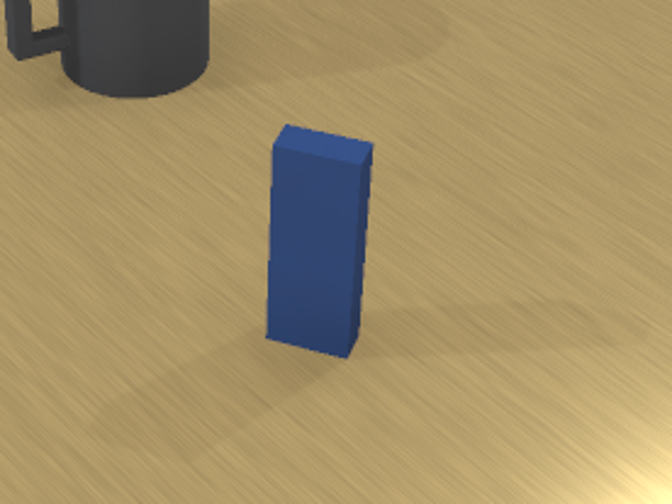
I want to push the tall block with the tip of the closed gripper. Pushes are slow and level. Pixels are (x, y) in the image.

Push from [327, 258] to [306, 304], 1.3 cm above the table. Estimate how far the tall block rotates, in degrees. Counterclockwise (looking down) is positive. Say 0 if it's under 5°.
11
